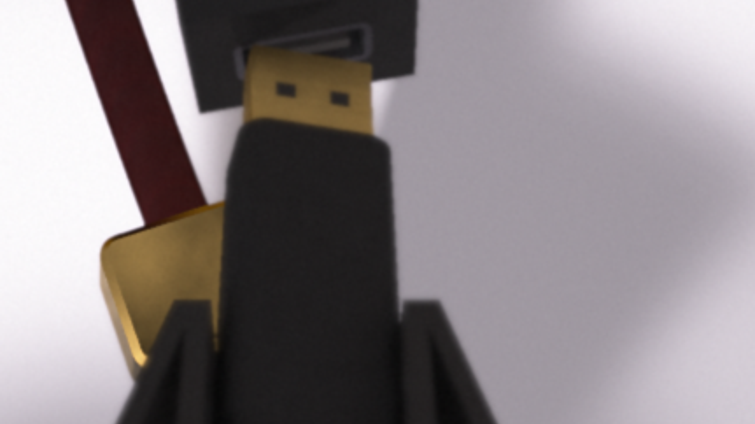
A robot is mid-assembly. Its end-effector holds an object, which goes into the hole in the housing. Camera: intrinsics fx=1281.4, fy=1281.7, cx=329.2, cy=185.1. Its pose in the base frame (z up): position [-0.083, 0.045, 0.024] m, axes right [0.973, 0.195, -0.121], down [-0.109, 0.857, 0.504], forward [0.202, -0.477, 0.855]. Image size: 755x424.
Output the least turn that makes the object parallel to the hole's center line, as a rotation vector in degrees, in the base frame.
[9, 0, -12]
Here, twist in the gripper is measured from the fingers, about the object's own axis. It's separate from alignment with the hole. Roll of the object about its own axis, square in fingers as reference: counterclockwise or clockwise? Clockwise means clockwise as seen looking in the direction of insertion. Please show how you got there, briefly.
Across its tip, its midline runs from (248, 58) to (365, 78)
Square in the fingers, that would run from (247, 68) to (367, 68)
So it's rolled about 13° clockwise
So: Clockwise
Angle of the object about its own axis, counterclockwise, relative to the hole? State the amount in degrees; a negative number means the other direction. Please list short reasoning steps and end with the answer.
Across its tip, its midline runs from (248, 58) to (365, 78)
Matched to the hole, that would run from (247, 71) to (367, 65)
So it's rolled about 17° clockwise
So: -17
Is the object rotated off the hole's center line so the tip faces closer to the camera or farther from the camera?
Farther
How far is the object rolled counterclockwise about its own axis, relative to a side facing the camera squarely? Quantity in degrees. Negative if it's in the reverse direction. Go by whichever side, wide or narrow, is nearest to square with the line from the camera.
-13
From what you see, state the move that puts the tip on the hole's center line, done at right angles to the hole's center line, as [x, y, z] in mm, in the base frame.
[0.0, 0.0, -0.1]
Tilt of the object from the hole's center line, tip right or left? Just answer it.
Right
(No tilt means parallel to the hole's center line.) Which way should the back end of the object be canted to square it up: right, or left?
It should be canted right.
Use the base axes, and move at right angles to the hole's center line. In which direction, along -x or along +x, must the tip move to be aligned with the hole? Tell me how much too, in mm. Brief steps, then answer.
Move right ≈ 0.0 mm, along [0.97, 0.00, -0.23]
Move farther from the camera ≈ -0.1 mm, along [0.23, 0.00, 0.97]
x: 0.0 × 0.97 + -0.1 × 0.23 = 0.0 mm
So: 0.0 mm
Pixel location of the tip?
(307, 68)
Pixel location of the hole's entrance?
(303, 51)
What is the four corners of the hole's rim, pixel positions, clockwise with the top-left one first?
(241, 49), (363, 26), (364, 54), (245, 76)
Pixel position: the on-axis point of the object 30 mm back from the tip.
(307, 319)
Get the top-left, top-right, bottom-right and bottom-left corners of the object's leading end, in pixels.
(253, 42), (371, 62), (359, 93), (244, 74)
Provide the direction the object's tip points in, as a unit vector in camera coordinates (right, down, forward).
[-0.01, -0.77, 0.64]
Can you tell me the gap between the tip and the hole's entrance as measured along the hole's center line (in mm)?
2.0 mm
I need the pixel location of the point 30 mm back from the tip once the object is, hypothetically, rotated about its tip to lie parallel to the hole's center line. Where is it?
(370, 343)
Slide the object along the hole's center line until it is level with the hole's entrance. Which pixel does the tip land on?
(303, 52)
